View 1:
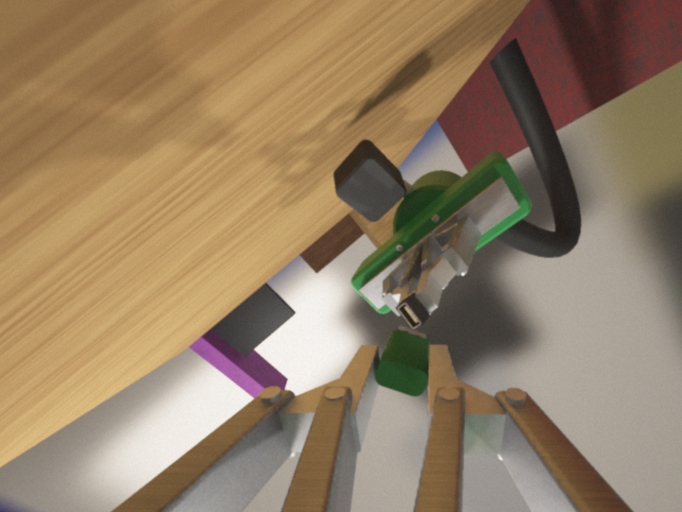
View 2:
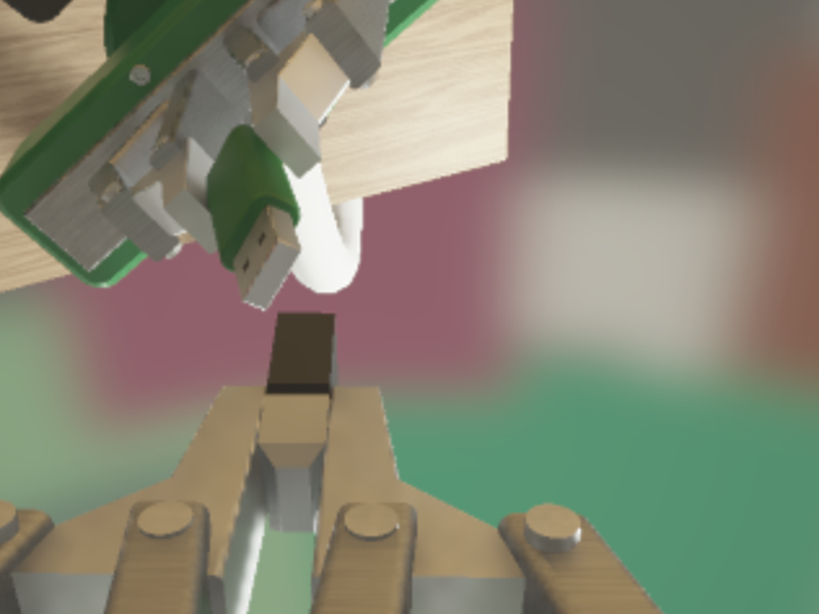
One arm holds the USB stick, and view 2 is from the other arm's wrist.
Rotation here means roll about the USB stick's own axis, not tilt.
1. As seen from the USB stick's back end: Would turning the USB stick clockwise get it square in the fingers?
No

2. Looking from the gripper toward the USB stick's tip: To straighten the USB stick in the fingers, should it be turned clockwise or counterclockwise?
Counterclockwise

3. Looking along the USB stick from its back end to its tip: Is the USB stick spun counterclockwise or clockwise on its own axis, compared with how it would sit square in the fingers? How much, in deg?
Clockwise, 20°

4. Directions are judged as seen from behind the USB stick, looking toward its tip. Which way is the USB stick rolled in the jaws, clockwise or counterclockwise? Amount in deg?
Clockwise, 20°

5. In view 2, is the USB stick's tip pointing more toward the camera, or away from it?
Toward
